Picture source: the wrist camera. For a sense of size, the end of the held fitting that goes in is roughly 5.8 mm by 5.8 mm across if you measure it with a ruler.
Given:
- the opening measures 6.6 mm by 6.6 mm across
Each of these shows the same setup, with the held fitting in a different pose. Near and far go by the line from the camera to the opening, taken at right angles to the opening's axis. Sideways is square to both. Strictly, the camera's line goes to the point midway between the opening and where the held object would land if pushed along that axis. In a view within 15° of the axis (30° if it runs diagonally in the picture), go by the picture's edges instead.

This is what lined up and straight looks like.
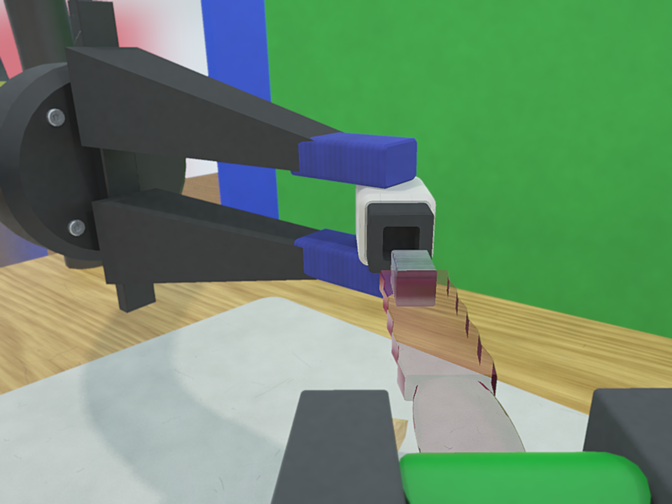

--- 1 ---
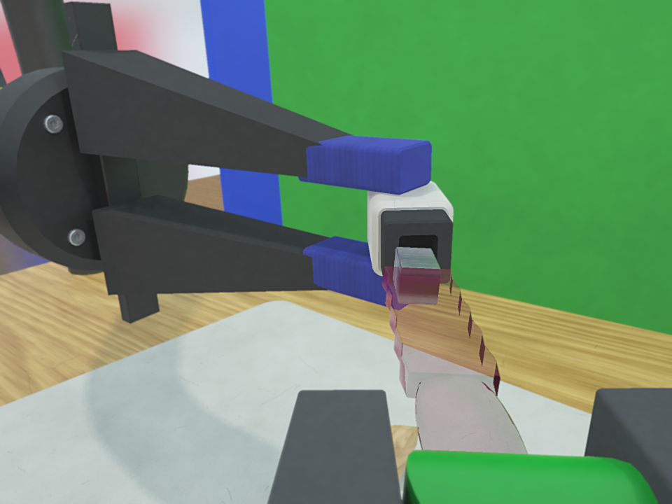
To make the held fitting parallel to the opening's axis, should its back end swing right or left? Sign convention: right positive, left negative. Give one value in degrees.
1
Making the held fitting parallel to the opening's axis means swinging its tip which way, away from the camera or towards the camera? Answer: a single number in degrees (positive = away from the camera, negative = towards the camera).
0
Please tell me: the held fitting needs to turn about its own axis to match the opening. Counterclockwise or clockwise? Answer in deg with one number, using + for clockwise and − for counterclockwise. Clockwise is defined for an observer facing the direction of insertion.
-4

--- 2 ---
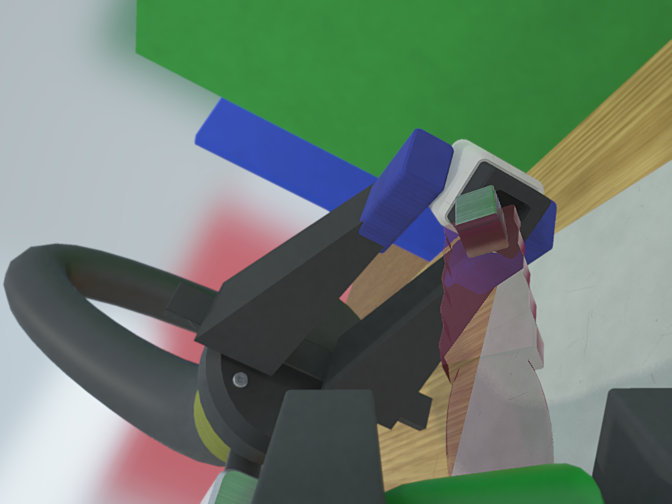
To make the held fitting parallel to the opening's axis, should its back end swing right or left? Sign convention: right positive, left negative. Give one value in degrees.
11
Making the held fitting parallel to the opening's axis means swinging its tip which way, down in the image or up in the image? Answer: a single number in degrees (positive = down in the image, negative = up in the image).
14

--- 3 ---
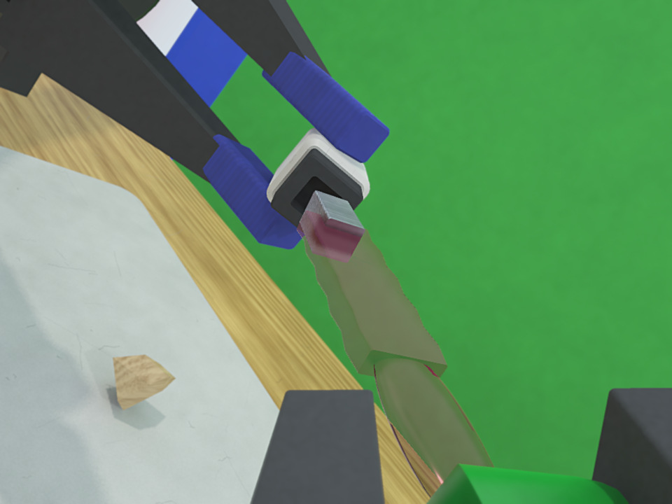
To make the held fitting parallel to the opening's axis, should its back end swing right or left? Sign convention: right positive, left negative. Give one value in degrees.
-15
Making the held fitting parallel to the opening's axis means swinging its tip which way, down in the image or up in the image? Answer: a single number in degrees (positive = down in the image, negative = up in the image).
12
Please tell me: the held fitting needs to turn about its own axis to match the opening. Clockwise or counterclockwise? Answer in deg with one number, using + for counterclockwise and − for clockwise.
-15

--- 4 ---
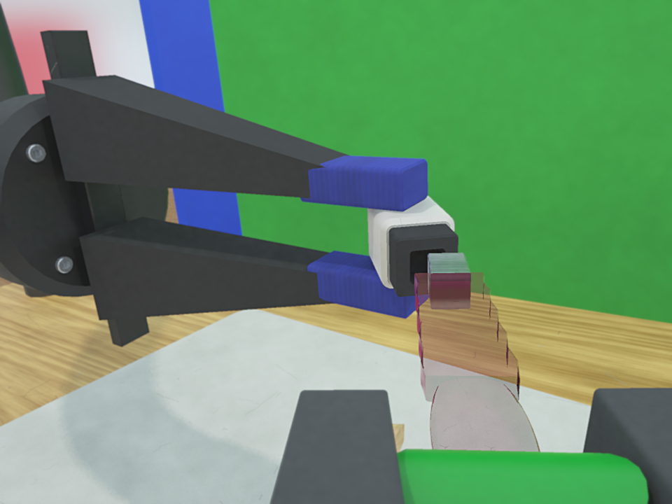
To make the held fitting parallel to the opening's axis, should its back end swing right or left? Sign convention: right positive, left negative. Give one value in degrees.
12
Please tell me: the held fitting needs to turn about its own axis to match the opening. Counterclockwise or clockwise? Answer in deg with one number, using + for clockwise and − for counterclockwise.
0

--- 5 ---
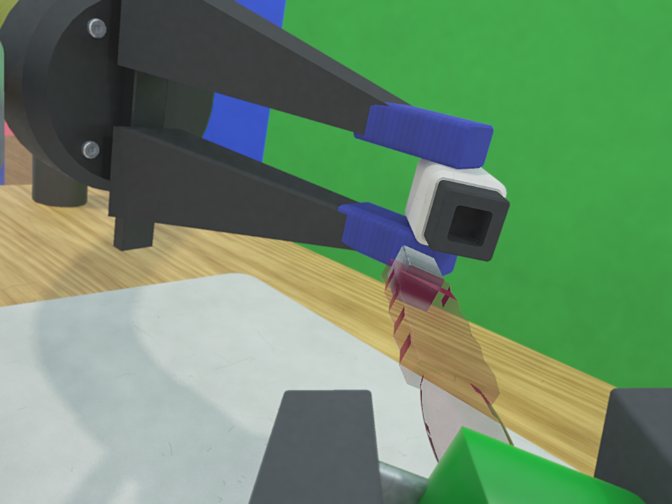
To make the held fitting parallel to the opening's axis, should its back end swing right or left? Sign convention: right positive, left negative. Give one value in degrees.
0
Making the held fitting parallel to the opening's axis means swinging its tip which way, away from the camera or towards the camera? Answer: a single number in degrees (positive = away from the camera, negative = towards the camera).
0
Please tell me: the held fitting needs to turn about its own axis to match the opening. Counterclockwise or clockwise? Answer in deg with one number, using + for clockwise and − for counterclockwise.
-12

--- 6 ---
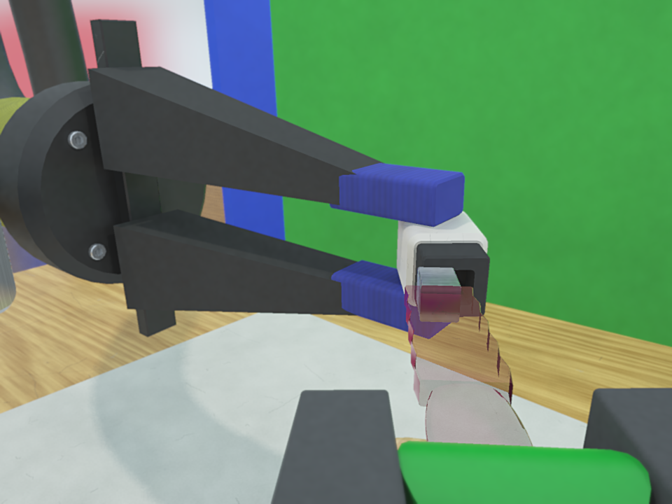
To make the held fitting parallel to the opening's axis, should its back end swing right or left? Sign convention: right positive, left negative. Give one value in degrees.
2
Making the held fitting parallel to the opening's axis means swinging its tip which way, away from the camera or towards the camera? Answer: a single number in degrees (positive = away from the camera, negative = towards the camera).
-5
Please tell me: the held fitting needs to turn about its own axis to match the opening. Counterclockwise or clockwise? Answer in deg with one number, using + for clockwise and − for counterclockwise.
0

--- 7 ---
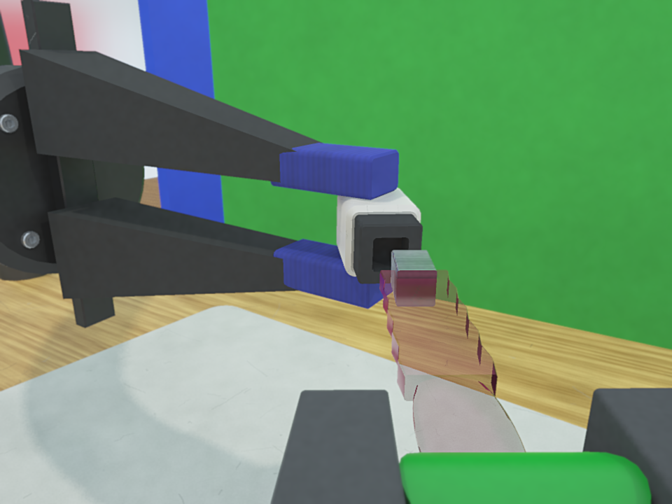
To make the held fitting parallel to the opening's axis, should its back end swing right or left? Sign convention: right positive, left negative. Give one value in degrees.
5
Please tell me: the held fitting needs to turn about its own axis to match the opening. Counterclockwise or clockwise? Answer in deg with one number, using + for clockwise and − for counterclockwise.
1
